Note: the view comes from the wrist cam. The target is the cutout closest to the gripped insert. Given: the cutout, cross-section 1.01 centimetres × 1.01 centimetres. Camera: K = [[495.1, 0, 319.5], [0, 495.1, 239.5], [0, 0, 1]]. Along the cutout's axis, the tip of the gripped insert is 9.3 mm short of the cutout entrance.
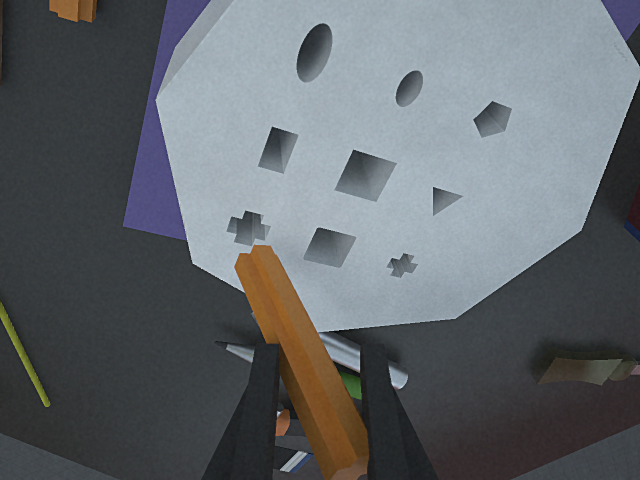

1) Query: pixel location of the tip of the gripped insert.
(255, 260)
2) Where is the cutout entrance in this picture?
(248, 228)
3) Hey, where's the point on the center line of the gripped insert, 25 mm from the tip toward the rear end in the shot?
(294, 342)
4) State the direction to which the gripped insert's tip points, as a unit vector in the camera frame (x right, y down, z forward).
[-0.40, -0.64, 0.65]
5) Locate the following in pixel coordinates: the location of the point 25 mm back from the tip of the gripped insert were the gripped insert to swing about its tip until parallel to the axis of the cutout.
(257, 341)
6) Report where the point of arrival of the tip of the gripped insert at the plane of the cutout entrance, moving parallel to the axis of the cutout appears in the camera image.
(255, 237)
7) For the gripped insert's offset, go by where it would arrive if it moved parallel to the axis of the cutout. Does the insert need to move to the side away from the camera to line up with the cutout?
No
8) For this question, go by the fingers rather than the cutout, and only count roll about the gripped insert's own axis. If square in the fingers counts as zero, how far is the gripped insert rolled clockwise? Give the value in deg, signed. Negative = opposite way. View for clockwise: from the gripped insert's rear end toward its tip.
25
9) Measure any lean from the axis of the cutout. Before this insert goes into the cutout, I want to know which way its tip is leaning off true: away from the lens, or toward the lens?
Toward the lens
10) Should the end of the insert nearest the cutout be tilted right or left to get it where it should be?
right
